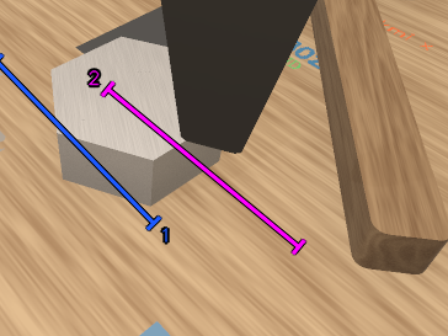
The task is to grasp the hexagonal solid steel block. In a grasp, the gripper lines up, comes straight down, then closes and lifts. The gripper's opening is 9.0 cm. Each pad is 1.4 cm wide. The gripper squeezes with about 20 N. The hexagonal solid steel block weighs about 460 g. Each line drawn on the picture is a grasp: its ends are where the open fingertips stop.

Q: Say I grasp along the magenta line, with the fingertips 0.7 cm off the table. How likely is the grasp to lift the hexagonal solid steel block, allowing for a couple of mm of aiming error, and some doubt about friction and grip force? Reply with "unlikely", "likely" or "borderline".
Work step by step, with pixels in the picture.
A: Open fingertips: (107, 89) and (298, 246)
Way in: a finger hits the hexagonal solid steel block at (116, 49).
Answer: unlikely
